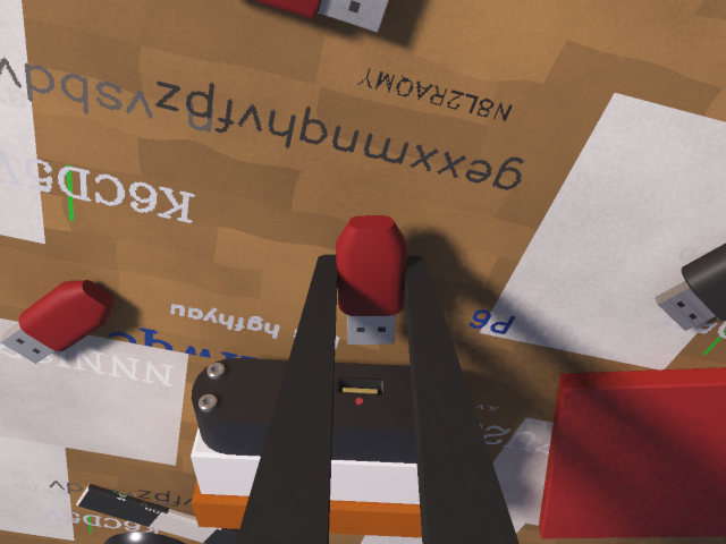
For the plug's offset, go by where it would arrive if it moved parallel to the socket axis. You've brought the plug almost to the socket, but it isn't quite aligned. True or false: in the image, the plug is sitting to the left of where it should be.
False
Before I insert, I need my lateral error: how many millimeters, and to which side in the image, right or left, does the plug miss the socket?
2.4 mm, right
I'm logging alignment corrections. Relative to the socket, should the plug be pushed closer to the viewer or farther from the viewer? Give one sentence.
It should be pushed closer to the viewer.
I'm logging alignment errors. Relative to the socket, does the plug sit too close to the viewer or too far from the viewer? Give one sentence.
It sits too far from the viewer.
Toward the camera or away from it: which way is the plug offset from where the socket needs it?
Away
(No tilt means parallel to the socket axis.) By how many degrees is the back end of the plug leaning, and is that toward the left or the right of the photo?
2°, toward the left.
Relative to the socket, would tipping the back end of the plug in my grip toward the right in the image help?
Yes
